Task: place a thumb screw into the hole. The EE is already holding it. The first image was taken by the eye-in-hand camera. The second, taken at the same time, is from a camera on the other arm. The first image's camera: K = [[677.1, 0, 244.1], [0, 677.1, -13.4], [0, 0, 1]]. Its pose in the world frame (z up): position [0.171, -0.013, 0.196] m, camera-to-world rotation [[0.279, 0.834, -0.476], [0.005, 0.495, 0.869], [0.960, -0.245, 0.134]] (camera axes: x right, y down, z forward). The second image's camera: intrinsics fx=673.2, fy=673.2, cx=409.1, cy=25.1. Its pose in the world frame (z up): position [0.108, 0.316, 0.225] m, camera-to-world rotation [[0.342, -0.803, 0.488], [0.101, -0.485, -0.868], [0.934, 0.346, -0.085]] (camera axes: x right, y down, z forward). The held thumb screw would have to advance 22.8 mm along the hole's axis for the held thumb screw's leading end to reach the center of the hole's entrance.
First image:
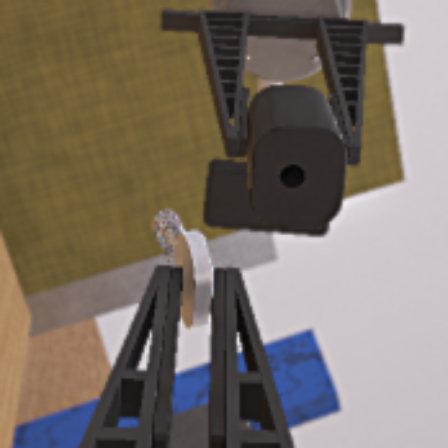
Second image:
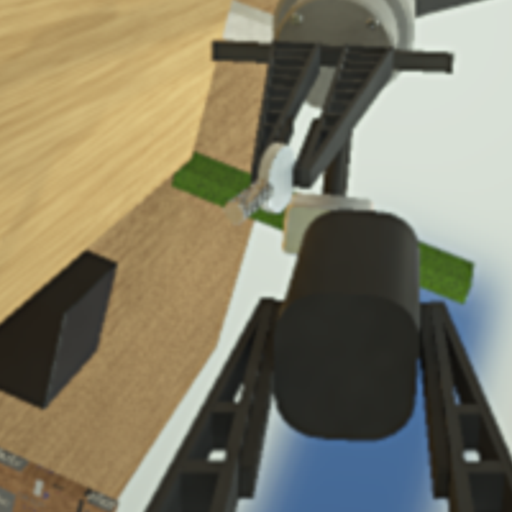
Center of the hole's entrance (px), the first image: (292, 176)
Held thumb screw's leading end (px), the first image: (165, 221)
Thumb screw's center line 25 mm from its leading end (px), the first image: (200, 294)
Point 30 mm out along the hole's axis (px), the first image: (306, 245)
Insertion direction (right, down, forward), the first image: [-0.03, -0.23, 0.97]
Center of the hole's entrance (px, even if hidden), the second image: (351, 273)
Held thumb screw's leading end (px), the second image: (233, 213)
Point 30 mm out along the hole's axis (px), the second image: (362, 205)
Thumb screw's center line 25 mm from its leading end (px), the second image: (286, 171)
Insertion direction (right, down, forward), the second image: [-0.01, 0.23, -0.97]
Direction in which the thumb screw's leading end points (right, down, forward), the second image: [-0.35, 0.22, -0.91]
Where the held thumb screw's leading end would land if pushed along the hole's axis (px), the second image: (205, 267)
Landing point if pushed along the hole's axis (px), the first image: (172, 171)
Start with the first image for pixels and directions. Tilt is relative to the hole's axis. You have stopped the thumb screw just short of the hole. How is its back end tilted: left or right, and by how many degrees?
Right, 19.9°
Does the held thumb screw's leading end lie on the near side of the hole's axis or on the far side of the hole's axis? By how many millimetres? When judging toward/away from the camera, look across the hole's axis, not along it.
Near side, 3.0 mm
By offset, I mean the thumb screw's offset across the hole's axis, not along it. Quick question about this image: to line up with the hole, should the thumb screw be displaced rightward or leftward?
It should be displaced rightward.
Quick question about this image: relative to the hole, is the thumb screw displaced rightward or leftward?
It's displaced leftward.
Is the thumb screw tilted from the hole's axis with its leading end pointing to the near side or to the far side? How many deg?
Near side, 3.1°
